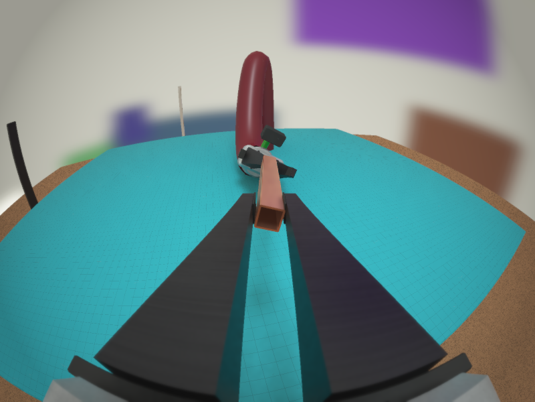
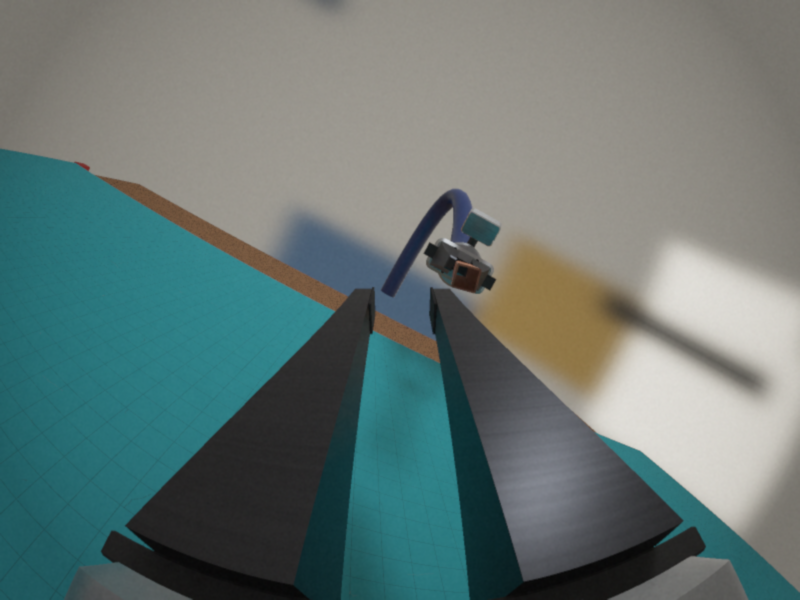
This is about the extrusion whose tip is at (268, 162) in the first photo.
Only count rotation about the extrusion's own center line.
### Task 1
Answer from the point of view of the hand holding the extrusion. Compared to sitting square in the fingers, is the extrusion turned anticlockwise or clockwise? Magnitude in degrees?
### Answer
Clockwise, 14°
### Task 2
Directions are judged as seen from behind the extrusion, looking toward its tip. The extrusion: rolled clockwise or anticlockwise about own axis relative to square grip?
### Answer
Clockwise
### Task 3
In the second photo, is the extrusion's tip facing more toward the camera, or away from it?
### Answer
Toward
